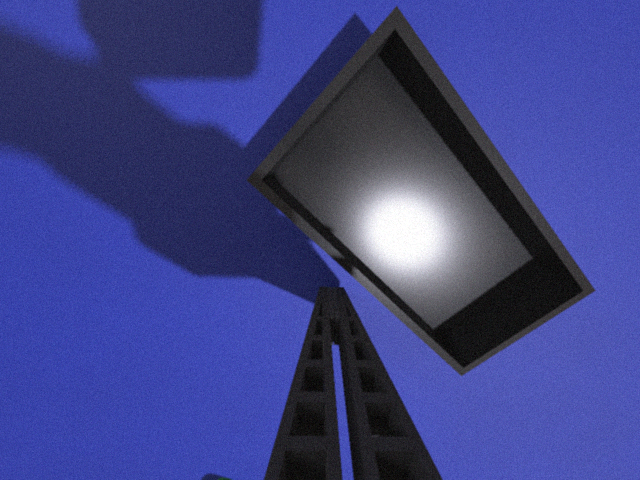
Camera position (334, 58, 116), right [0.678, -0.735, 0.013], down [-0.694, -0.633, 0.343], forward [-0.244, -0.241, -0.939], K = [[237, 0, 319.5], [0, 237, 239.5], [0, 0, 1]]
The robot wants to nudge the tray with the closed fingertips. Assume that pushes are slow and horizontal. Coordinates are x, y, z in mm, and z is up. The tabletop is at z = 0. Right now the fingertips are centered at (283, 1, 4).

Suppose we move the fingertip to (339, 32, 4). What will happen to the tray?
It slides, and turns clockwise by about 30° (seen from above).
